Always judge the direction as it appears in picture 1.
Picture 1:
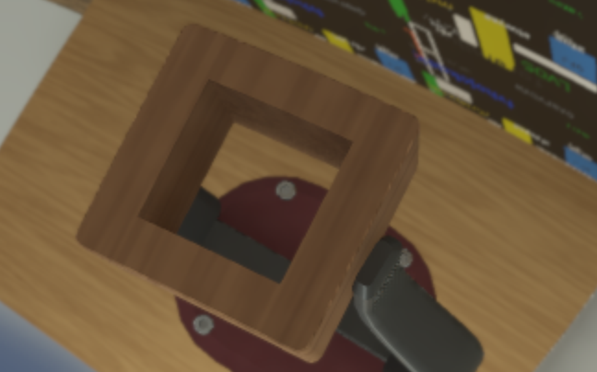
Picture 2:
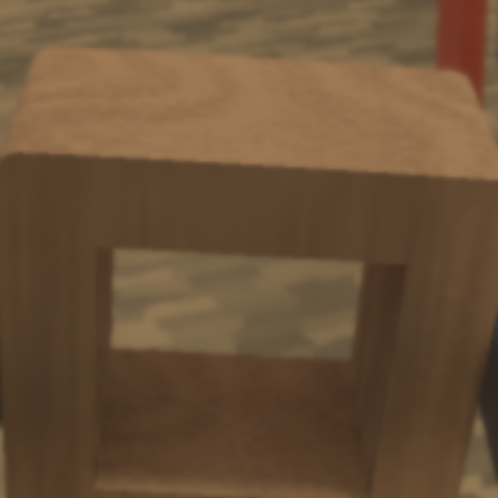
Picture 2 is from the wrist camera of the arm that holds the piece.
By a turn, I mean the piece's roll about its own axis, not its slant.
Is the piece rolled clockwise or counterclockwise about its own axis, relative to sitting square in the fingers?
counterclockwise

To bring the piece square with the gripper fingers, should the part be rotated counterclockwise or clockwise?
clockwise

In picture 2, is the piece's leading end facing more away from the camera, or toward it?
away
